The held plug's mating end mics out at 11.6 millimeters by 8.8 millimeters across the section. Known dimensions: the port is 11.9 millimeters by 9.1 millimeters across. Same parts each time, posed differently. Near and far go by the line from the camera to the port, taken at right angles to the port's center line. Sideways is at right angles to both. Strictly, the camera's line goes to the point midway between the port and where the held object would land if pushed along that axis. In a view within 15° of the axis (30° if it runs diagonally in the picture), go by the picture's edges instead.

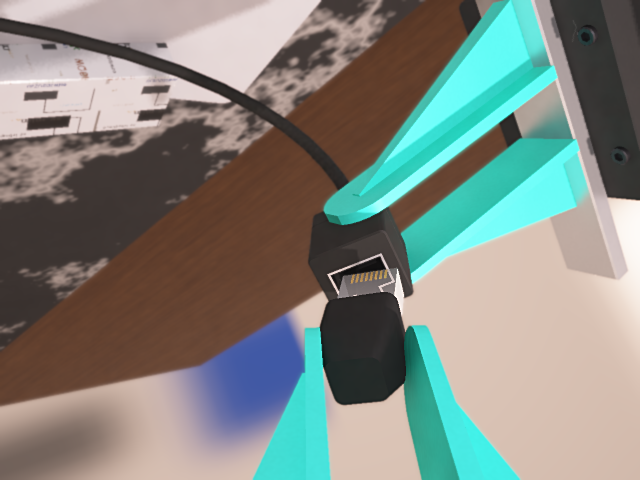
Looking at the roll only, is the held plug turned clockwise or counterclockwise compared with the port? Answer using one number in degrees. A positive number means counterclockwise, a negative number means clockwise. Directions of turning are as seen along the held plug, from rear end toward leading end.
-10
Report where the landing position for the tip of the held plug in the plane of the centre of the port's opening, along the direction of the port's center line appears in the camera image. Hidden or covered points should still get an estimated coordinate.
(372,270)

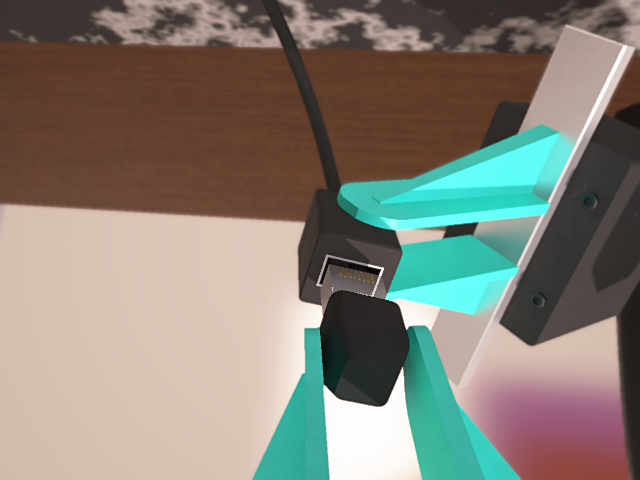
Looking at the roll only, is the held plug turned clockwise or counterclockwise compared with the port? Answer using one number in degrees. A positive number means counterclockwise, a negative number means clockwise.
0
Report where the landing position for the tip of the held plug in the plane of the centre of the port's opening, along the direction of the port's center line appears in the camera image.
(349,276)

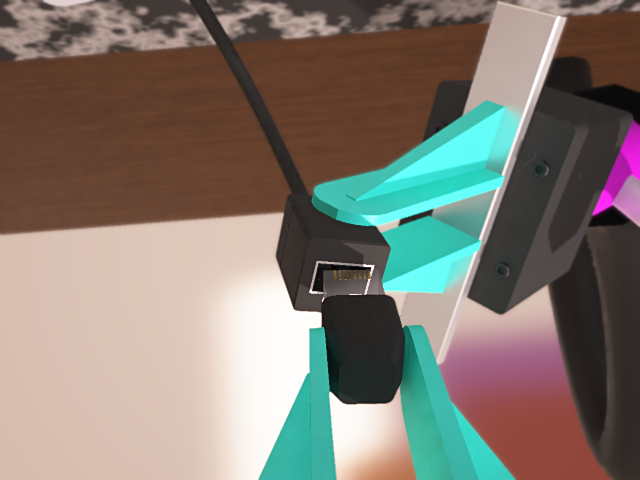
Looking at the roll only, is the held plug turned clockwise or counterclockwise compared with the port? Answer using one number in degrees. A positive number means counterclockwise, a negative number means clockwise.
12
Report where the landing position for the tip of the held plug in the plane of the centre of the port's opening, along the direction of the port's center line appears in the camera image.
(348,279)

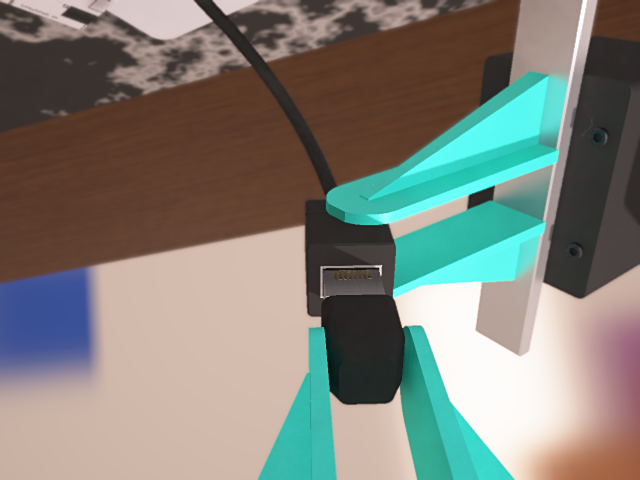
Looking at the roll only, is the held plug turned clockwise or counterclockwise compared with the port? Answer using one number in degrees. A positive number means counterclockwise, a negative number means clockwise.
0
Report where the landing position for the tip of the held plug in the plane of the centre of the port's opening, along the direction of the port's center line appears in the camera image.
(350,281)

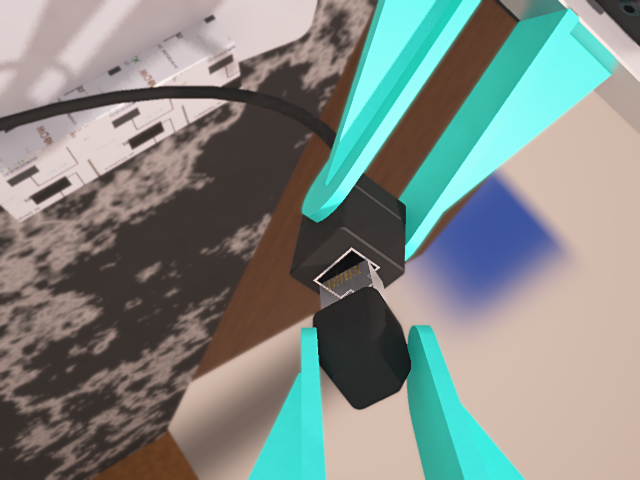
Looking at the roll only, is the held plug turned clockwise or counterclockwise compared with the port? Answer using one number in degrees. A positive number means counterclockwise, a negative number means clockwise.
-20
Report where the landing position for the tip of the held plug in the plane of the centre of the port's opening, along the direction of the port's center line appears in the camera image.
(351,277)

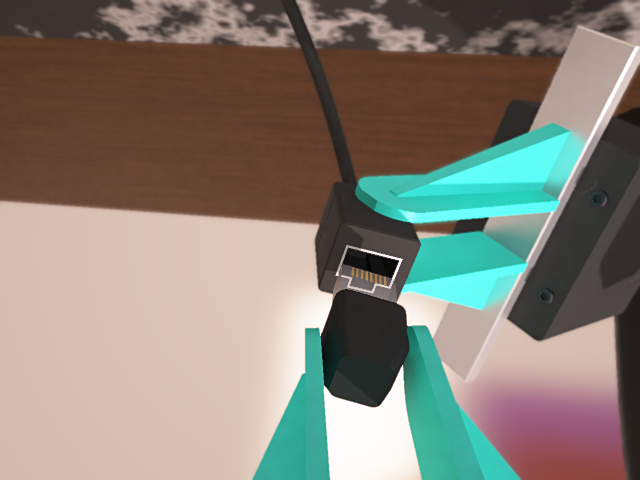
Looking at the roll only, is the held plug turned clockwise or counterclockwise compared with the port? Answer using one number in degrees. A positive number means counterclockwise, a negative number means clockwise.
0
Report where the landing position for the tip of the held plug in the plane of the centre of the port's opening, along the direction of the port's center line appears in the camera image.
(361,270)

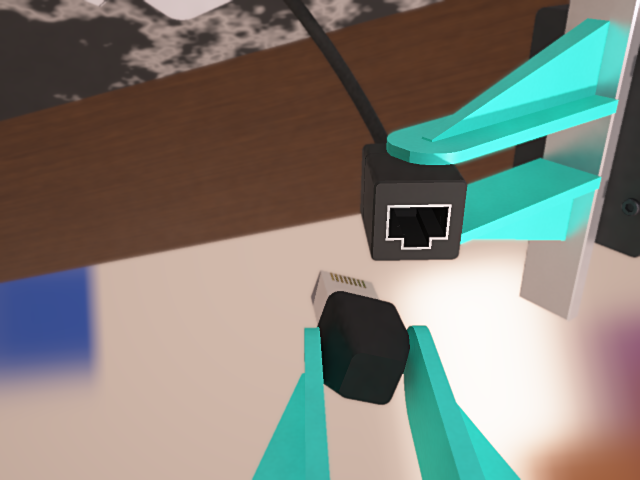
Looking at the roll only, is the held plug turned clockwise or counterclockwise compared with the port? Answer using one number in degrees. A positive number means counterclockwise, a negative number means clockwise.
-18
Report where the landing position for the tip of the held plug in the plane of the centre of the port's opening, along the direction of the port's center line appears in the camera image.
(340,287)
